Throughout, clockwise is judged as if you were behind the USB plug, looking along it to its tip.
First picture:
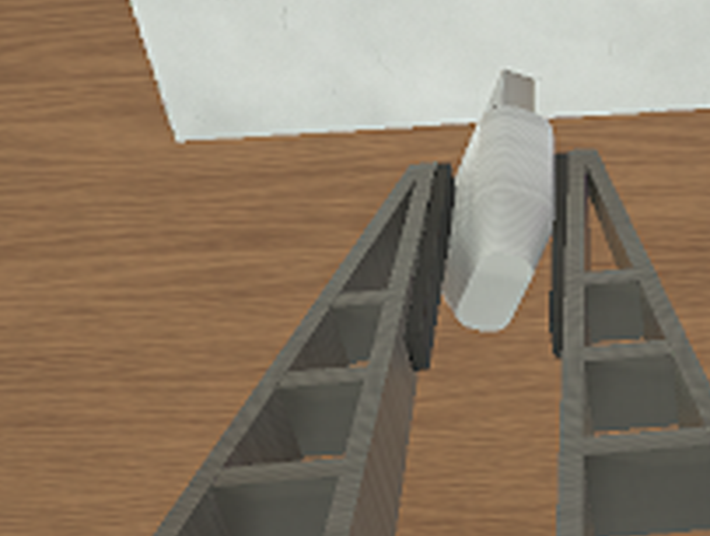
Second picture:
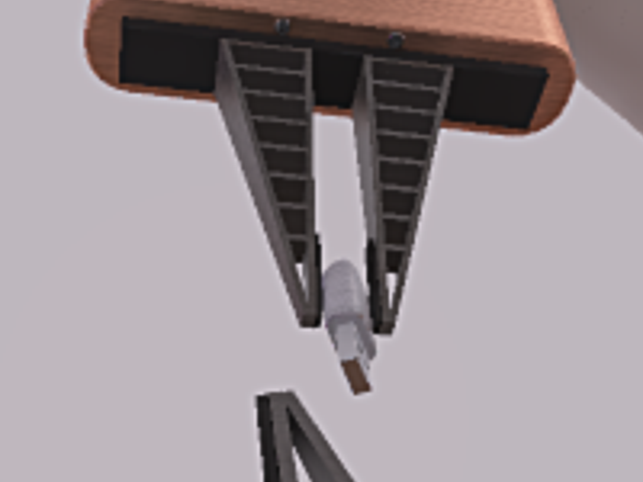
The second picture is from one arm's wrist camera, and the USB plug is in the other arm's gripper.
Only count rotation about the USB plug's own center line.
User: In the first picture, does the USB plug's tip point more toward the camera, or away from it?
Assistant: Away
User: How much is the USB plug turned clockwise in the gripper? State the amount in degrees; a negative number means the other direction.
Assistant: 28
